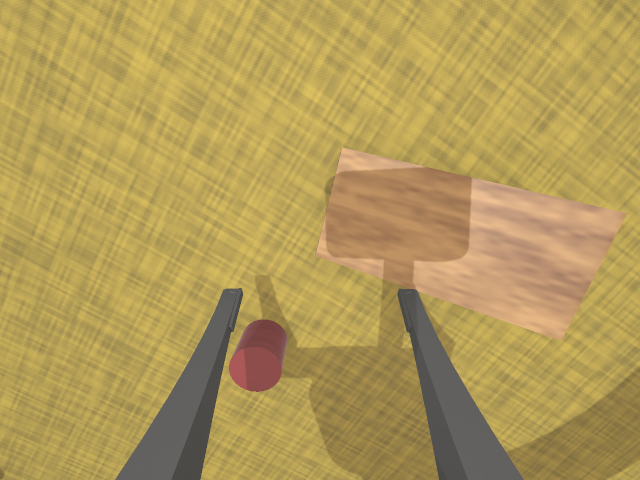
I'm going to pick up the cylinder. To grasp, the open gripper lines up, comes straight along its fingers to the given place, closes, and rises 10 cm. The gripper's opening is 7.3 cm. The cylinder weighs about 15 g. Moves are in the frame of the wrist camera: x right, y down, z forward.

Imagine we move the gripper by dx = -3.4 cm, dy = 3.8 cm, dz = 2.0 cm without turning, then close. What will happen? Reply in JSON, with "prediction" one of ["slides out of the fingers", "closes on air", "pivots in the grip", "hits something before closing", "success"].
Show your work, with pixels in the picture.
Open fingertips: (188, 355) and (324, 355)
Their height above the table: 2.4 cm
Way in: clear.
The fingers overlap it by 0.5 cm from their tips.
Width at the pads: 2.7 cm
Once gripped, the pads press on it about 10° from head-on.
Weight: about 15 g
Center of mass: (260, 353)
The pads can hold that.
Answer: {"prediction": "success"}

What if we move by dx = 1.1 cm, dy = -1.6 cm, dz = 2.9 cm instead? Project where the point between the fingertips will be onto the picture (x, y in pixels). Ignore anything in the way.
(340, 253)
